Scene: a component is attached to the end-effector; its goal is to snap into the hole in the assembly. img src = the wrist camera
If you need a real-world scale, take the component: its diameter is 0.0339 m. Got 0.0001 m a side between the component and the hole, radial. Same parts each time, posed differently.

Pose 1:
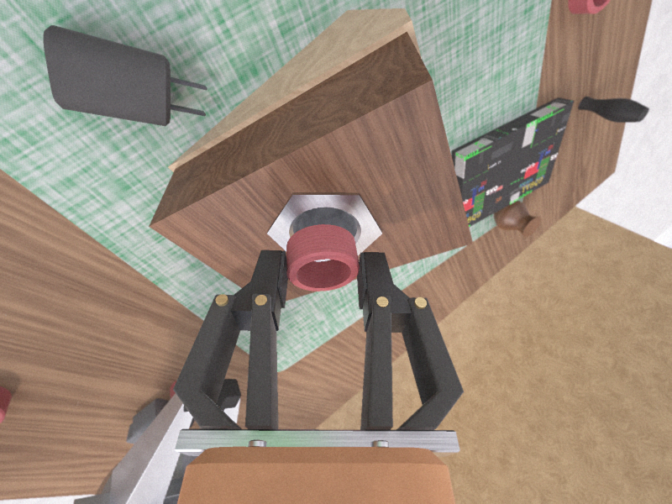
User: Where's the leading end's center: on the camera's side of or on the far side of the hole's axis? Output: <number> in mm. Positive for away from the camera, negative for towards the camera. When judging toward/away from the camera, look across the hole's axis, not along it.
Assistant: -5
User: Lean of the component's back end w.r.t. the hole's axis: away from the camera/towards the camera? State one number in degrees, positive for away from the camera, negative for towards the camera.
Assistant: 3
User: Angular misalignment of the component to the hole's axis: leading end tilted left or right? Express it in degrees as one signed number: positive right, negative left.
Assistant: -4
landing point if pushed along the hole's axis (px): (320, 227)

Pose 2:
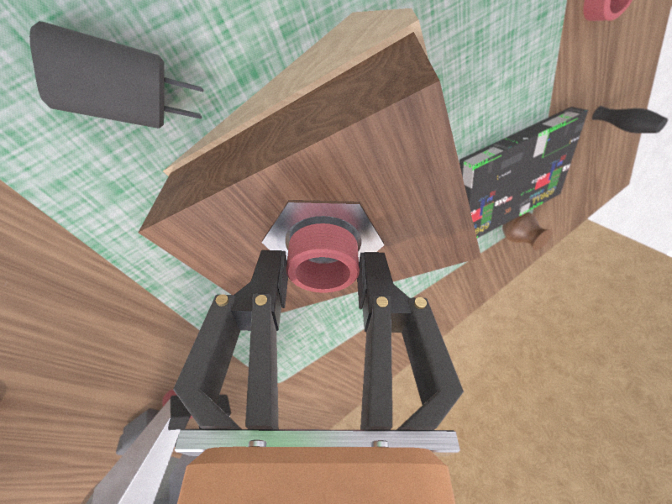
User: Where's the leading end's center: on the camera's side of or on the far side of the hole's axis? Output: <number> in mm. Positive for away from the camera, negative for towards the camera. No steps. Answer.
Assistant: 0
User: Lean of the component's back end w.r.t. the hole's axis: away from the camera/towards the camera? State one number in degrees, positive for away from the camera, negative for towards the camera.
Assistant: 0
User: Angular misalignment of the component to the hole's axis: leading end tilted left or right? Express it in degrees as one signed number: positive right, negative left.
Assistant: 0
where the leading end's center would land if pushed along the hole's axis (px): (323, 243)

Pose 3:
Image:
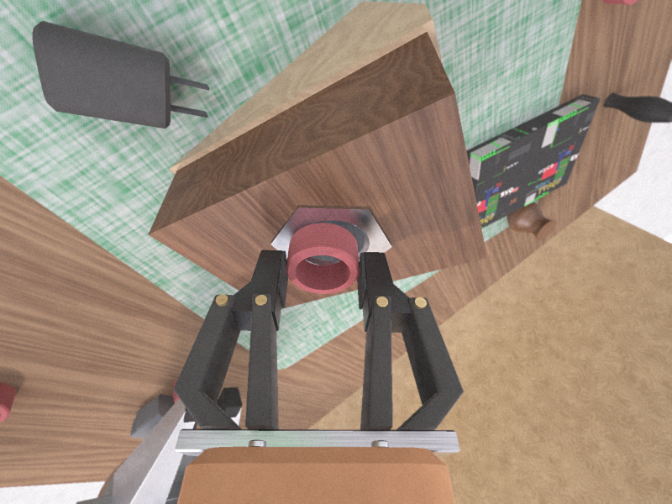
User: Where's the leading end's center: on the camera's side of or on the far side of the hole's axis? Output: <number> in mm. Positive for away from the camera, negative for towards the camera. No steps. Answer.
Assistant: -1
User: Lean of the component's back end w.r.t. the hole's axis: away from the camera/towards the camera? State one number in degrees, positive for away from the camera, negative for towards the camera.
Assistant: -7
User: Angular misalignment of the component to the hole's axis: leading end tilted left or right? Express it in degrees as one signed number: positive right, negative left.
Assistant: 0
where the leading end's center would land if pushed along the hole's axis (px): (323, 244)

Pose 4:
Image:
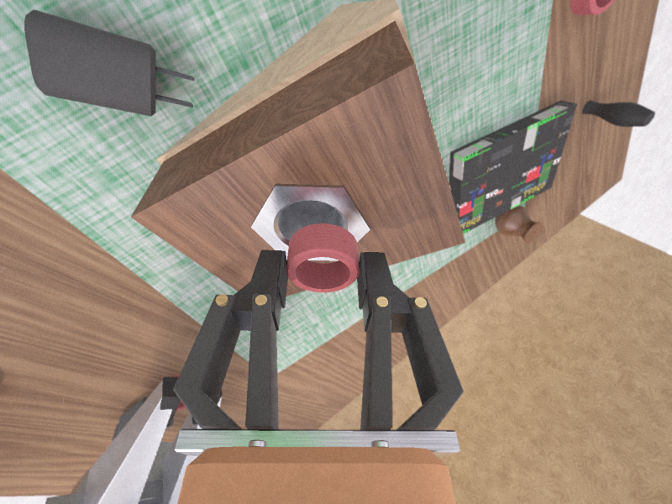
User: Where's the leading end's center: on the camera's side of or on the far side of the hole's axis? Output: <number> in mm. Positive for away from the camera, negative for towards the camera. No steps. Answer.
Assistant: 1
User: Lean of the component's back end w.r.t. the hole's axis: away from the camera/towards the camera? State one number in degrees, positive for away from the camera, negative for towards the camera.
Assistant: 0
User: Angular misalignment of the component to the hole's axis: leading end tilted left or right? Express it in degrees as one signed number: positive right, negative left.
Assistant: 0
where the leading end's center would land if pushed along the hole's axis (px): (323, 230)

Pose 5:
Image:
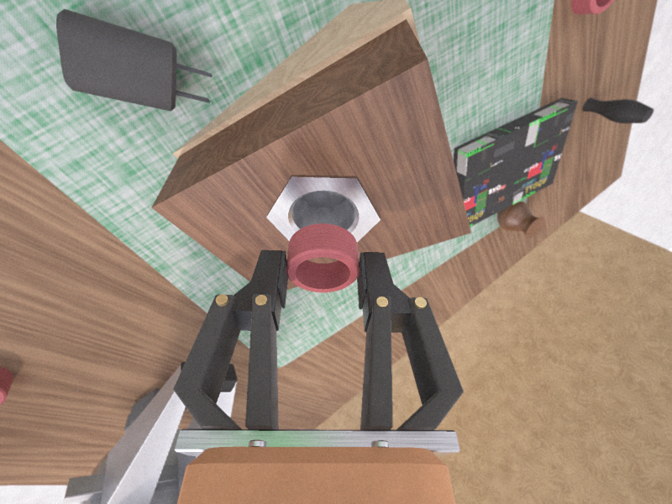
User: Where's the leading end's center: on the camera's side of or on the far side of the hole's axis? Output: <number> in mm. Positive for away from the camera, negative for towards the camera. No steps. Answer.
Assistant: 0
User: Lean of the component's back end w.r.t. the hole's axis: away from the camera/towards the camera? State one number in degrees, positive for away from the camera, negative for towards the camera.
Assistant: 0
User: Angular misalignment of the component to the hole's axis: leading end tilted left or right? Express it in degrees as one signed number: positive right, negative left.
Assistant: 0
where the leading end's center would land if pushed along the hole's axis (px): (323, 218)

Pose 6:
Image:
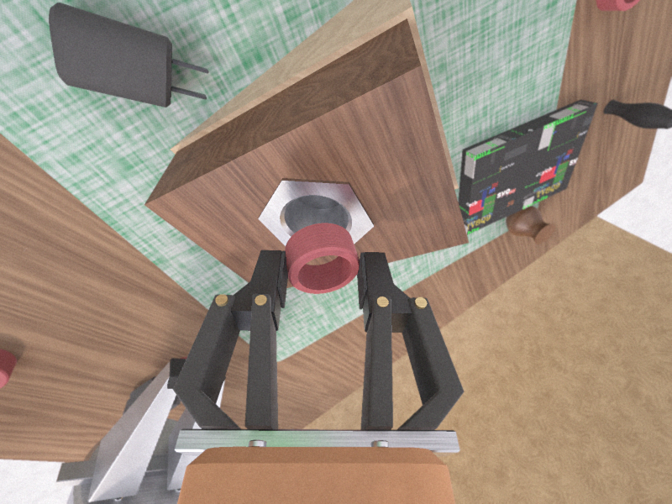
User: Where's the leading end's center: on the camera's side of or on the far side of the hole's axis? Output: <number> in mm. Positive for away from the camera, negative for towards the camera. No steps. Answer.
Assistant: 0
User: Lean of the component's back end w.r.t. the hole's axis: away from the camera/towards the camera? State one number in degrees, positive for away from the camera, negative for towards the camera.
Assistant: -5
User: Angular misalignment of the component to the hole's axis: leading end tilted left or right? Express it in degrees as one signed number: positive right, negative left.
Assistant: -14
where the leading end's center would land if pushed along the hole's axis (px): (321, 223)
